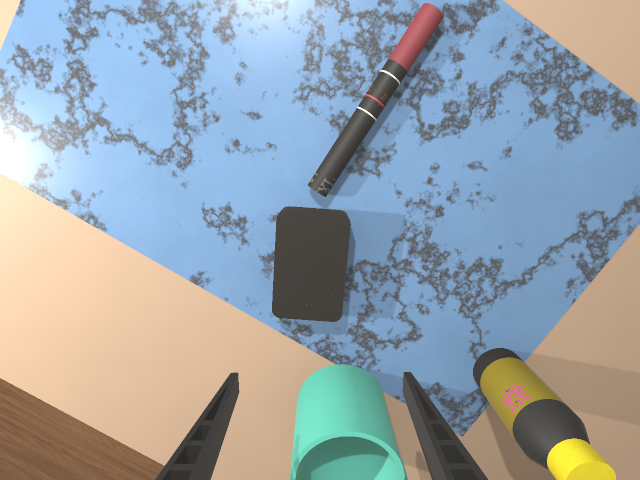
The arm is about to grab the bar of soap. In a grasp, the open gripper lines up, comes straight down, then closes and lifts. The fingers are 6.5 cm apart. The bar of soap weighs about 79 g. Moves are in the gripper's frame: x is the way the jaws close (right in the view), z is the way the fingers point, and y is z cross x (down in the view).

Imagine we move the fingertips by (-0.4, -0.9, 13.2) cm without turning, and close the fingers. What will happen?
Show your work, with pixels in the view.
Open fingertips: (270, 265) and (358, 264)
Their height above the table: 1.6 cm
Way in: clear.
The fingers overlap it by 0.8 cm from their tips.
Width at the pads: 5.2 cm
Once gripped, the pads press on it head-on.
Weight: about 79 g
Center of mass: (310, 263), 0.0 cm horizontally from the middle of where it's gripped
The pads can hold that.
Answer: It's held firmly, and lifts cleanly.

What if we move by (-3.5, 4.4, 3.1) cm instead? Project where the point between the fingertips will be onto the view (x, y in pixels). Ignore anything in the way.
(250, 422)

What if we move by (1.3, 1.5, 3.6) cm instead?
(346, 364)

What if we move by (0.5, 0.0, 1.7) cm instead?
(332, 359)

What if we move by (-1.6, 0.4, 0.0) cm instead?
(279, 390)

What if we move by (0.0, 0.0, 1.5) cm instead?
(320, 361)

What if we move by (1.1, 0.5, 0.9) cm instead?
(347, 380)

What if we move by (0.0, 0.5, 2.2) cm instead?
(320, 363)

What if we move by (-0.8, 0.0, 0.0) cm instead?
(301, 382)
